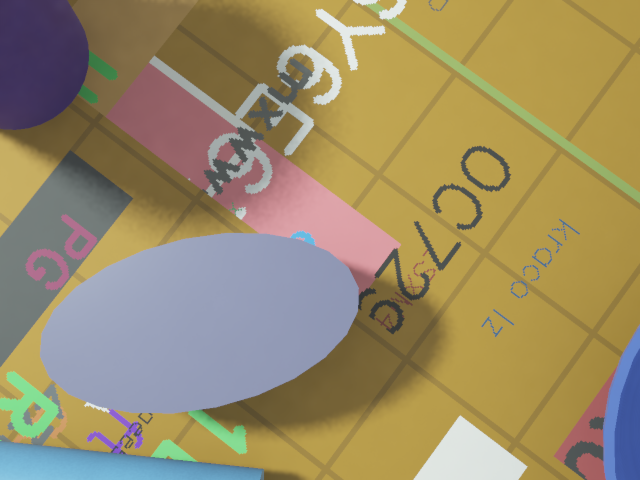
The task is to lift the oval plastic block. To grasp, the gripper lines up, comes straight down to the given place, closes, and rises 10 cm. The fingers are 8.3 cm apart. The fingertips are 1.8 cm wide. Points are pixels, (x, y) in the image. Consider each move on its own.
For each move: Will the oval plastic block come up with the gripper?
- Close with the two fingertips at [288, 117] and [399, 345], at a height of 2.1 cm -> No
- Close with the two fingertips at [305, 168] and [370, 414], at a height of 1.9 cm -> Yes
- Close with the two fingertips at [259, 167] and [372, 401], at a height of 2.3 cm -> Yes
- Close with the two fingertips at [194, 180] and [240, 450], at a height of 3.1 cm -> Yes
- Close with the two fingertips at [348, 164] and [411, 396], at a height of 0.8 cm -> No
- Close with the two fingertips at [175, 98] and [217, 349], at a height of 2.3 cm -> No
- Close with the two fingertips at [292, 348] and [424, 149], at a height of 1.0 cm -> No
